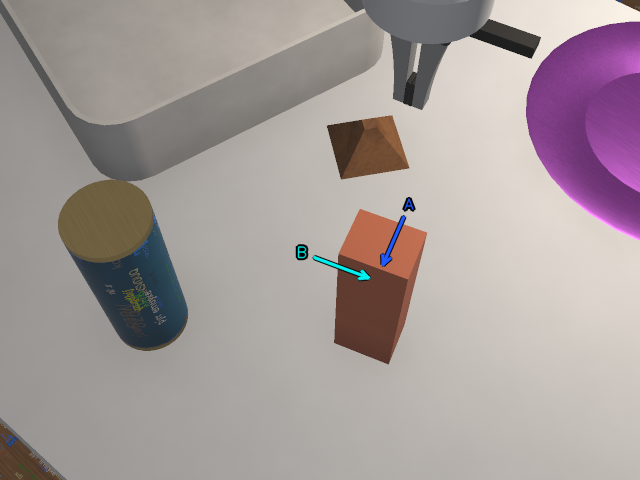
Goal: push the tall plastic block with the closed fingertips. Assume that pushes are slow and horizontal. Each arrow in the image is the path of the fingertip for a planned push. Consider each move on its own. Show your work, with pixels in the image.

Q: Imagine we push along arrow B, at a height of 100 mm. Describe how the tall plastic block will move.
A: Center of mass: (375, 293)
Path: (314, 257) to (368, 277)
The push is 100 mm up, and the edge of the base is 22 mm past the center of mass.
Tipping takes table friction over about 0.2, and most tables have more.
Answer: It starts to tip over.

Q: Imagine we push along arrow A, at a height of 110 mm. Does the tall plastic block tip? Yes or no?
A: Center of mass: (375, 293)
Path: (403, 217) to (383, 264)
The push is 110 mm up, and the edge of the base is 17 mm past the center of mass.
Tipping takes table friction over about 0.2, and most tables have more.
Answer: Yes
